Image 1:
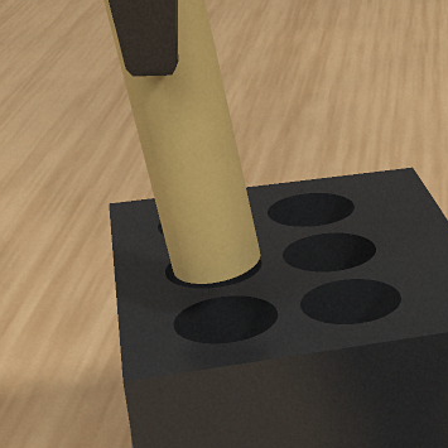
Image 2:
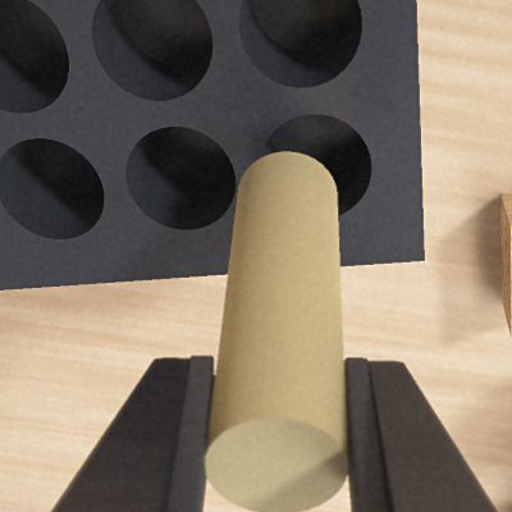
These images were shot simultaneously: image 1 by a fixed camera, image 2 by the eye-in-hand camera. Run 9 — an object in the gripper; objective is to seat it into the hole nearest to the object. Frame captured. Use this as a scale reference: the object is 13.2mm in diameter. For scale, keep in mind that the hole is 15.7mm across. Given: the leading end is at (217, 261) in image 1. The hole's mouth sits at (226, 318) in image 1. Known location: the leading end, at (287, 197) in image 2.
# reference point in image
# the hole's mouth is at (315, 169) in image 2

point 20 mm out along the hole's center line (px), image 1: (212, 197)
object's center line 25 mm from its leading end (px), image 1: (180, 109)
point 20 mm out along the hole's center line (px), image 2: (308, 235)
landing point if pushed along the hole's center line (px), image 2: (291, 172)
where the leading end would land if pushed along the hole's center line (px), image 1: (222, 309)
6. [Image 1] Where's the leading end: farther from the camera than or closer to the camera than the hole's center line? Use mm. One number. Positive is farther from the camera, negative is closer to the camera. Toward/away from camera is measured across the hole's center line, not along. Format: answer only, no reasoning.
3.4
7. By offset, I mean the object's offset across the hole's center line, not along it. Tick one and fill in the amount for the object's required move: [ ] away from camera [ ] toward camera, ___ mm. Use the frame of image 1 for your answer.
Toward camera, 3.4 mm
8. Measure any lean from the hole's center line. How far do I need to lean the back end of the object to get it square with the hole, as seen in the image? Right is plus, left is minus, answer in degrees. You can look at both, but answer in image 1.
6°
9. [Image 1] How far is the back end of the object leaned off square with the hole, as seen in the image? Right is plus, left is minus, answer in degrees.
-6°
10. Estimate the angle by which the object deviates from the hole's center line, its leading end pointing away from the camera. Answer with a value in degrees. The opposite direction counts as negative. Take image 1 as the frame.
2
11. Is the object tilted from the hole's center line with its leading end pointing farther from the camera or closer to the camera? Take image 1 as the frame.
farther
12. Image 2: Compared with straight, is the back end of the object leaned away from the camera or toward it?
Away from the camera
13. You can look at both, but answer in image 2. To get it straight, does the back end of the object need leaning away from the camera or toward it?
Toward the camera
